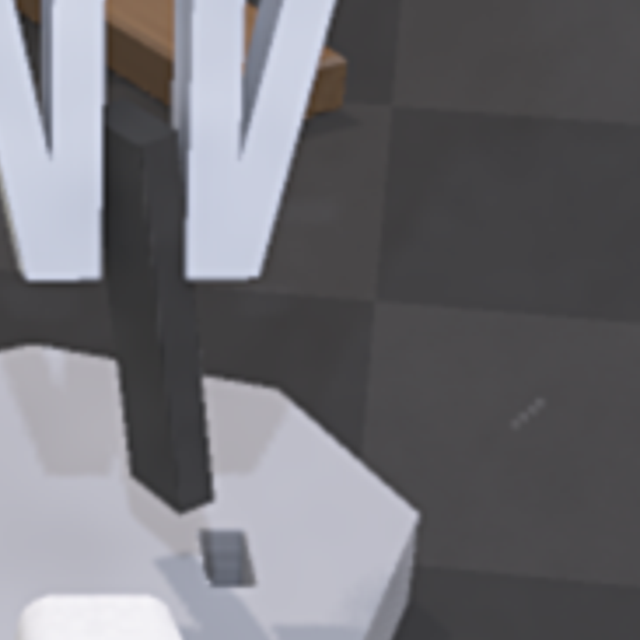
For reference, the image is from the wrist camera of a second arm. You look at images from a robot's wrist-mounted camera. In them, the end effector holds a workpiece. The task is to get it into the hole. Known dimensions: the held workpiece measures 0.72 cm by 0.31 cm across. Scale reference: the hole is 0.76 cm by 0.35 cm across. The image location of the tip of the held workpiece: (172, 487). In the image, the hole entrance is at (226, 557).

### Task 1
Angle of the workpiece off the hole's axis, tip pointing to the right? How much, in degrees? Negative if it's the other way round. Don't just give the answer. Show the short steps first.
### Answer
Tip at (172, 487)
20 mm back along its center line: (143, 235)
If it were straight, that would be at (190, 231)
The difference has a component of 45.8 px to the left
At about 14.97 px/mm, that's 45.8 / 14.97 = 3.1 mm
Its back end leans asin(3.1 / 20) = 9° that way, so its tip points to the right
Final answer: 9
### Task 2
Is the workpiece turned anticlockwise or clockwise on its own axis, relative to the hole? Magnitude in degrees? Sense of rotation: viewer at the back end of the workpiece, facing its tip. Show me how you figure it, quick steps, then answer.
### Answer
Across its tip, its midline runs from (153, 495) to (190, 480)
Matched to the hole, that would run from (150, 490) to (193, 484)
So it's rolled about 25° anticlockwise
Final answer: anticlockwise, 25 degrees
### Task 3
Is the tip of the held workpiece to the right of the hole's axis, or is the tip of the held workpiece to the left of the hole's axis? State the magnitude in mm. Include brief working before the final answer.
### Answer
Tip at (172, 487), hole at (226, 557)
Gap along the axis ≈ 5.8 mm
Pushed straight in, it lands at (167, 556)
Its miss has a component of 59.6 px to the left
Scale that way ≈ 13.95 px/mm
Offset = 59.6 / 13.95 = 4.3 mm
Final answer: left, 4.3 mm
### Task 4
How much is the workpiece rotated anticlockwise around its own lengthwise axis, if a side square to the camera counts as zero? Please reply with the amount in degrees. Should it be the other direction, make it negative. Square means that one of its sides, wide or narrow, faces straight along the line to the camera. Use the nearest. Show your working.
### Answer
Across its tip, its midline runs from (153, 495) to (190, 480)
Square to the camera, that would run from (150, 490) to (193, 485)
So it's rolled about 28° anticlockwise
Final answer: 28
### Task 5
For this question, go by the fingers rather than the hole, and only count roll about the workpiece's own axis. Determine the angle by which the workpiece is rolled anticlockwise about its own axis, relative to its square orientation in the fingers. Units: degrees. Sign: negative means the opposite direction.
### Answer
25
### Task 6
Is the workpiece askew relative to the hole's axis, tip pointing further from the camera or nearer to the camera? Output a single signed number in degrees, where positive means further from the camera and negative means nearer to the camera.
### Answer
1
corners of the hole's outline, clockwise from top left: (196, 529), (244, 529), (257, 585), (209, 586)
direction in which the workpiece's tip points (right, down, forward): [0.16, 0.81, 0.56]
